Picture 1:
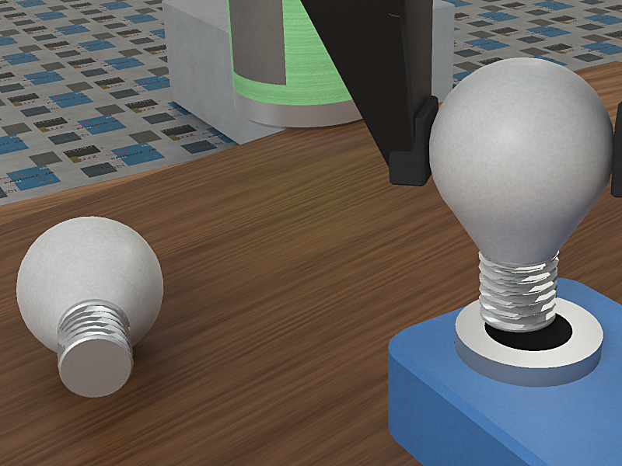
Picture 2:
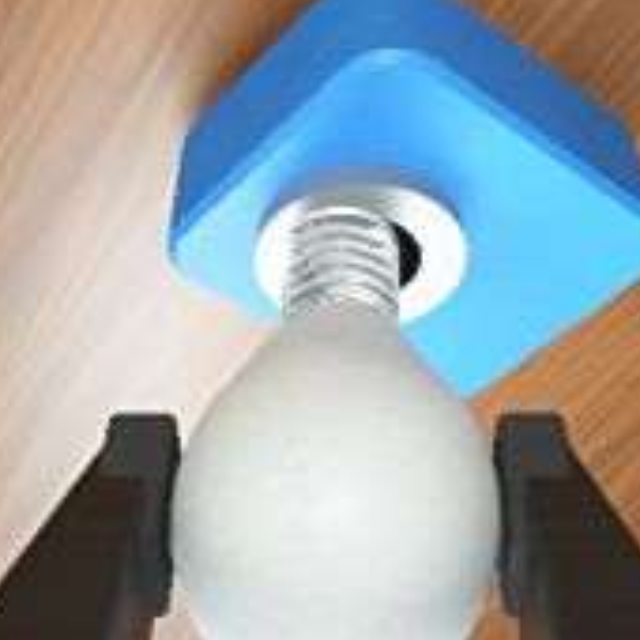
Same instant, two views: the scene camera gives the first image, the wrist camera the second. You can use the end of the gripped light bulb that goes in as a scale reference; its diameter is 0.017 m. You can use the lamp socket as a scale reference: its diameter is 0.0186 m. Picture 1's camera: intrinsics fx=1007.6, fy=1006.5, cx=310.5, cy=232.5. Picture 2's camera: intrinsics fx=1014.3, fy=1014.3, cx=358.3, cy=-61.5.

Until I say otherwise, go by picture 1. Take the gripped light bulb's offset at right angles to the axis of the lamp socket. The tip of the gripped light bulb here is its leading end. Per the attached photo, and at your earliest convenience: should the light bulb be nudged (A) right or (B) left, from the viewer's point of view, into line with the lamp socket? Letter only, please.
A
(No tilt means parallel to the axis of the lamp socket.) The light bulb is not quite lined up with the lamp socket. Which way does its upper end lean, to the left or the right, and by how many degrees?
To the left, 2.2°
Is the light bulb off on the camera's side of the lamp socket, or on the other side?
the other side
